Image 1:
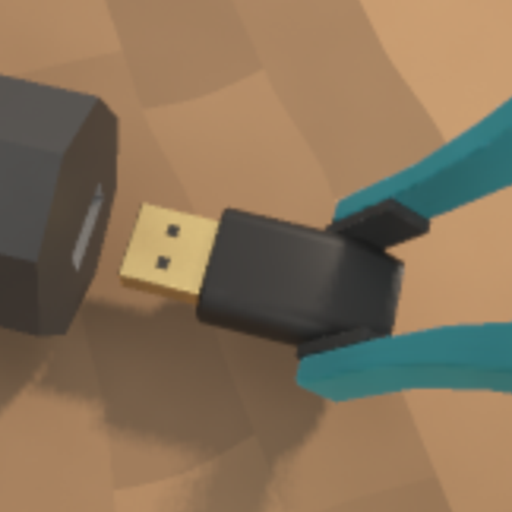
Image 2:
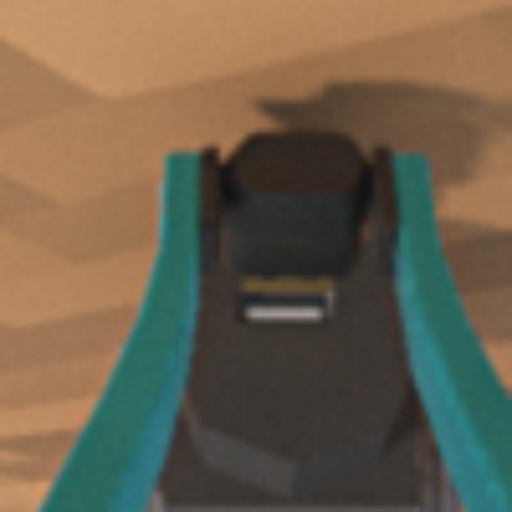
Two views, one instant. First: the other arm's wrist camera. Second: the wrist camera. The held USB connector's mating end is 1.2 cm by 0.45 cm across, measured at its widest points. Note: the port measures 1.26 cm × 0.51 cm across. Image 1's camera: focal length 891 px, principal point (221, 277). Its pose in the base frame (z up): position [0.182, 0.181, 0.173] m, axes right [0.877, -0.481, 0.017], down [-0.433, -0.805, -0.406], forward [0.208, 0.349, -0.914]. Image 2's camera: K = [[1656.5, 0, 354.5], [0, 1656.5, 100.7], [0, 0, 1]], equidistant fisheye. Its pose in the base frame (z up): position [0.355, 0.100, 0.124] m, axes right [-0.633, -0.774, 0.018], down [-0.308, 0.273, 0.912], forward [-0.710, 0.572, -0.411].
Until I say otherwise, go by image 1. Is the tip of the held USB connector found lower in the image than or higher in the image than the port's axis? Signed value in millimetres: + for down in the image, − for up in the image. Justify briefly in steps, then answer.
Tip at (131, 244), port at (88, 226)
Gap along the axis ≈ 6.3 mm
Pushed straight in, it lands at (89, 234)
Its miss has a component of 7.2 px down in the image
Scale that way ≈ 6.87 px/mm
Offset = 7.2 / 6.87 = 1.0 mm
Answer: 1.0
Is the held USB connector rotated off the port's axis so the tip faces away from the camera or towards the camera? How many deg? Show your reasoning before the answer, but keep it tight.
If it were straight, the held USB connector would be seen about 79° from end-on
It's seen about 79° from end-on
Its tail end leans 79 - 79 = 0°
Answer: 0°
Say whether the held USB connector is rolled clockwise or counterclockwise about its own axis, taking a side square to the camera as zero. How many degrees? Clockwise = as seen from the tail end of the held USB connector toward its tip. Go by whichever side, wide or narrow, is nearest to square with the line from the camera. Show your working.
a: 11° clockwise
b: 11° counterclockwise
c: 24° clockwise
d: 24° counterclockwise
Across its tip, its midline runs from (118, 280) to (142, 209)
Square to the camera, that would run from (121, 284) to (140, 204)
So it's rolled about 24° clockwise
Answer: c
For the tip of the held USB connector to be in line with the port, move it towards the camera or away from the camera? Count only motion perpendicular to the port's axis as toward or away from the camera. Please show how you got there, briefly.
Image 1: tip at (131, 244), port at (88, 226)
Image 2: tip at (287, 275), port at (285, 305)
Let g be the gap along the axis, d the offset away from image 1's camera, and s the offset downward in image 1
s ≈ 1.1 mm
In image 1 it looks 6.6 mm out along the axis: 0.97 g + 0.24 d = 6.6
In image 2 it looks 3.9 mm out along the axis: 0.3 g + 0.83 d + 0.47 s = 3.9
Solving: g = 6.4 mm, d = 1.8 mm
Answer: towards
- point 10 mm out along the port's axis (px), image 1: (154, 242)
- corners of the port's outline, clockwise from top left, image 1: (99, 181), (103, 198), (76, 272), (72, 257)
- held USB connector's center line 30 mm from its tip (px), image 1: (332, 293)
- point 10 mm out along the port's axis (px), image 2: (287, 282)
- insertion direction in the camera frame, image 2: [-0.07, 0.41, 0.91]
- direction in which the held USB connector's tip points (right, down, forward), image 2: [-0.07, 0.41, 0.91]
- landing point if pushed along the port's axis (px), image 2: (286, 290)
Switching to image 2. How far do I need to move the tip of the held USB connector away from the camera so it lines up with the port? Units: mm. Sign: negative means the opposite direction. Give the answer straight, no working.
-2.1
